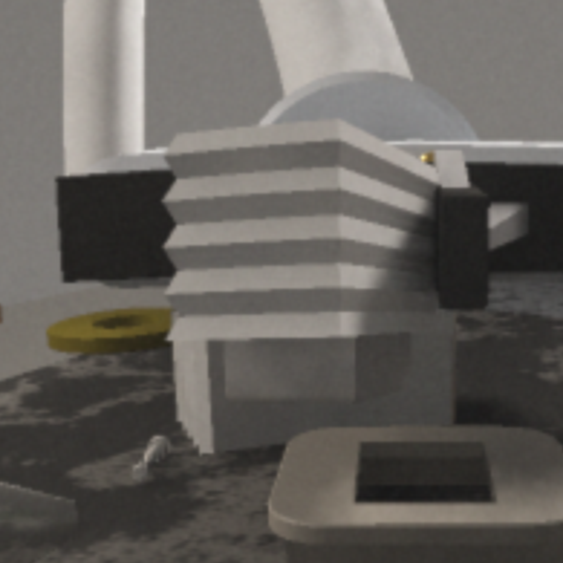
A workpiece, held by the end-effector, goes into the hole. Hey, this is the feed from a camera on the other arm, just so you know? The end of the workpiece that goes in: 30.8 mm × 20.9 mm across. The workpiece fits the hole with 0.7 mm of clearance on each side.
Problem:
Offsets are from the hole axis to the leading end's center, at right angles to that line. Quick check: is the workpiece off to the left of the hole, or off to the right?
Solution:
It's off to the left.

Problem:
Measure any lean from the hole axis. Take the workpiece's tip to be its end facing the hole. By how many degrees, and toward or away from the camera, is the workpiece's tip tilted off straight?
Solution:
10 degrees, toward the camera.
